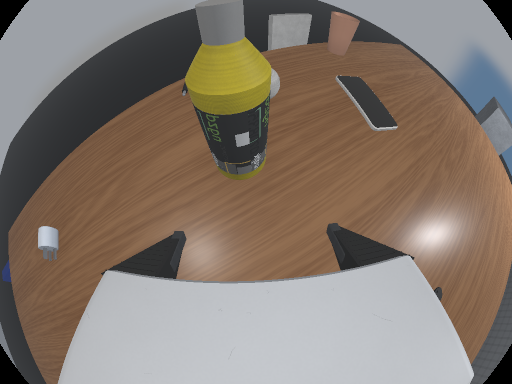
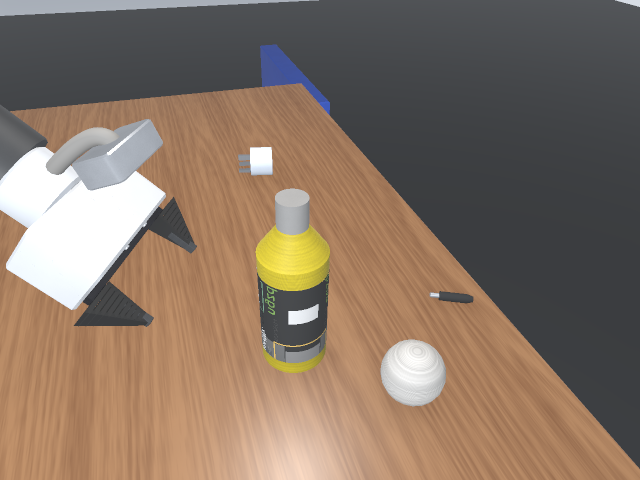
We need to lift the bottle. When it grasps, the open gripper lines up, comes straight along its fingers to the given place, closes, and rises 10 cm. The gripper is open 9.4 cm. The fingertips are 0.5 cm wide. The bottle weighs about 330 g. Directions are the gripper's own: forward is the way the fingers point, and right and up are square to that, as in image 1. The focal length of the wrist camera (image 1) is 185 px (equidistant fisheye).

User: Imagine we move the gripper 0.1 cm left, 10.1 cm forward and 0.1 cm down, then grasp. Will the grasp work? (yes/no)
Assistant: no
